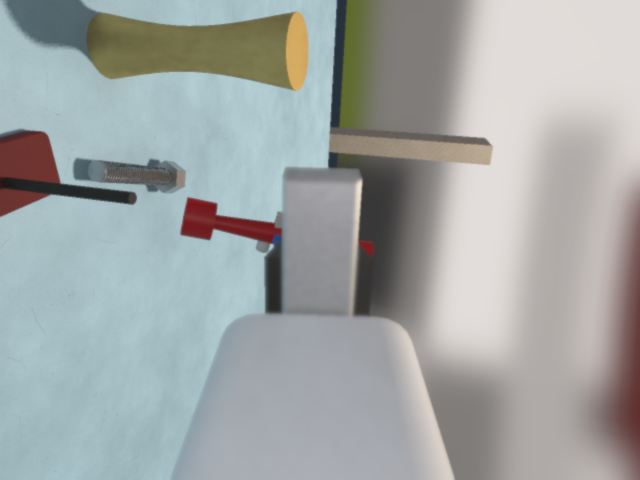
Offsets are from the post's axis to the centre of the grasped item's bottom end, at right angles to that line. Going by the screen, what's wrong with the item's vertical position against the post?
It's low

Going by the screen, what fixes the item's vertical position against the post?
Bring it higher

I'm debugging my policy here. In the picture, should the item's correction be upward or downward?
Upward

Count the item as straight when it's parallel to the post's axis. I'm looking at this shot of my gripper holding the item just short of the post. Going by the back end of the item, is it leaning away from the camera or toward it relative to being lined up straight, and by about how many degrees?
Away from the camera, 32°

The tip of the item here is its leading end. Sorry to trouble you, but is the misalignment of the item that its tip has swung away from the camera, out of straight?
No

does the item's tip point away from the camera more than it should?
no

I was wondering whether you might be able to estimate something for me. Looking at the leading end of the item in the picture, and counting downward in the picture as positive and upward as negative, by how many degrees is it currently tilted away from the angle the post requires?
-4°

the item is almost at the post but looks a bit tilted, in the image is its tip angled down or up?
its tip is angled up.

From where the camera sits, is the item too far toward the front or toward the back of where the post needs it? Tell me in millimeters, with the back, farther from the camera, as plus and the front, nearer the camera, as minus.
-10.3 mm
